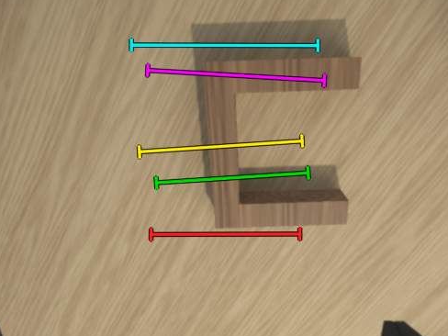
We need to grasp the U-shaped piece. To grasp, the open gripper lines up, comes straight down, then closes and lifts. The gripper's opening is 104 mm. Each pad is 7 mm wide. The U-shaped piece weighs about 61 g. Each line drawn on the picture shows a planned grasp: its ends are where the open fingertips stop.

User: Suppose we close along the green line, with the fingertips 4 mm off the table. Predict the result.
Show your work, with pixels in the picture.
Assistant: Open fingertips: [156, 182] and [308, 172]
Way in: clear.
The fingers overlap it by 21 mm from their tips.
Width at the pads: 16 mm
Once gripped, the pads press on it head-on.
Weight: about 61 g
Center of mass: [264, 147], 33 mm horizontally from the middle of where it's gripped
The pads can hold that.
Answer: It's held firmly, and lifts cleanly.
